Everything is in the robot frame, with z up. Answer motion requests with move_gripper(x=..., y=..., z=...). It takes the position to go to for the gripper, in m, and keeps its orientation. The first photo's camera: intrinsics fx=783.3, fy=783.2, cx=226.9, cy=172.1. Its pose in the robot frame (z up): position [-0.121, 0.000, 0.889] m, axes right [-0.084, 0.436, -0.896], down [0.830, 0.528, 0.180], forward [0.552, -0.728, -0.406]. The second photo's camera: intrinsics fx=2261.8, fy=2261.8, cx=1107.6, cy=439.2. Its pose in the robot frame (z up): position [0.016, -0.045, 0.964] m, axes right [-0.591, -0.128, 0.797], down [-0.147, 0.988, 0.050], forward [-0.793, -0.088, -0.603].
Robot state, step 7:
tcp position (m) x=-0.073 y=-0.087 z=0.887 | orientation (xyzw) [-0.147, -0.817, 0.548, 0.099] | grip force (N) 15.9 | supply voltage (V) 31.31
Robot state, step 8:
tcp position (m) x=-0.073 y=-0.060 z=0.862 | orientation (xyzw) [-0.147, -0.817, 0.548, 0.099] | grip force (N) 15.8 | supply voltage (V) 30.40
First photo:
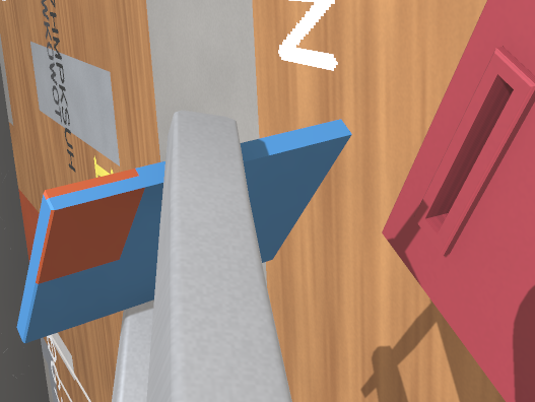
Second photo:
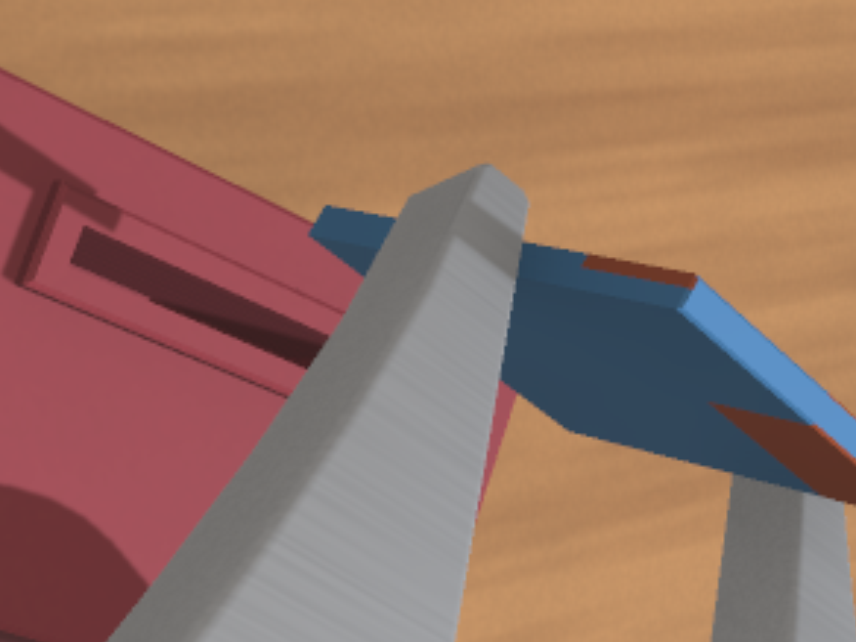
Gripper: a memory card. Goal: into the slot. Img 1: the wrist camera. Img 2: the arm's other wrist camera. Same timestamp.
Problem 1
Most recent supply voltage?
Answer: 30.40 V
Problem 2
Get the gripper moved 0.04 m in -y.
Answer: move_gripper(x=-0.073, y=-0.100, z=0.862)
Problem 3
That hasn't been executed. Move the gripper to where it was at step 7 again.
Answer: move_gripper(x=-0.073, y=-0.087, z=0.887)
